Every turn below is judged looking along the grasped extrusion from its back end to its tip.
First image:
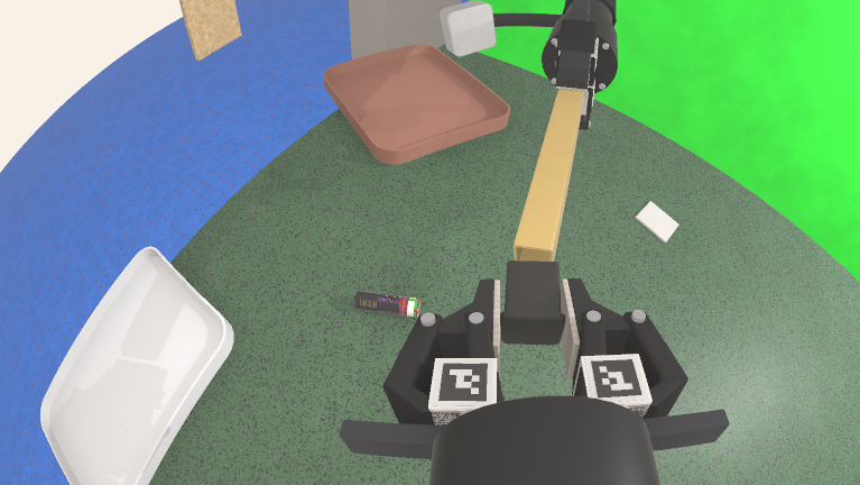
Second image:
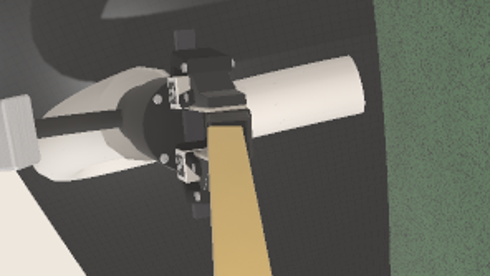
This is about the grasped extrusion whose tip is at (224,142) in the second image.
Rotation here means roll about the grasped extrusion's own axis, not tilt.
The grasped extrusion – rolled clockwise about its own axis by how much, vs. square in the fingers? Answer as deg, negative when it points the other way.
+1
